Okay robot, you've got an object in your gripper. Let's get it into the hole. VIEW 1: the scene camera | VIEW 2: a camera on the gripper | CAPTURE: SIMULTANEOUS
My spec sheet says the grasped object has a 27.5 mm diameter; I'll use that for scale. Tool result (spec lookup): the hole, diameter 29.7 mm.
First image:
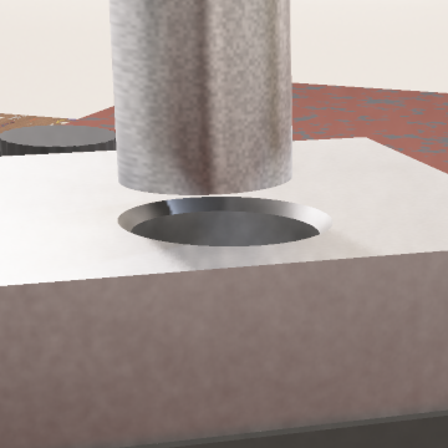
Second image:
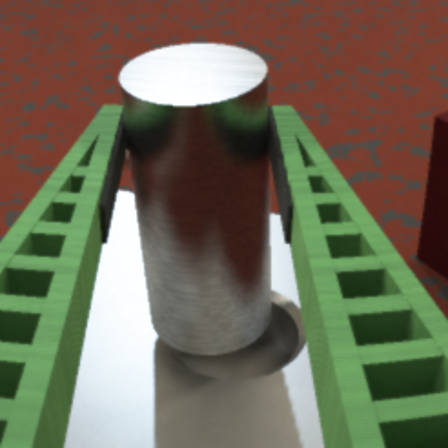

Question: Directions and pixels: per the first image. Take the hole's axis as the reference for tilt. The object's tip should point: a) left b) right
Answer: a

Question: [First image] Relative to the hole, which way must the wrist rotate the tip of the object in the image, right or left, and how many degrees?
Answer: Left, 2 degrees

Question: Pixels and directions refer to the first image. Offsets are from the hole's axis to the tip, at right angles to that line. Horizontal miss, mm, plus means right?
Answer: -3.1 mm

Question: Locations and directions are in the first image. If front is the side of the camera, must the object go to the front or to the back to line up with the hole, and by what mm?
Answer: To the front, 4.5 mm.

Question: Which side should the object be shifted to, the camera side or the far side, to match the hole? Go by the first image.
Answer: The camera side, 4.5 mm.
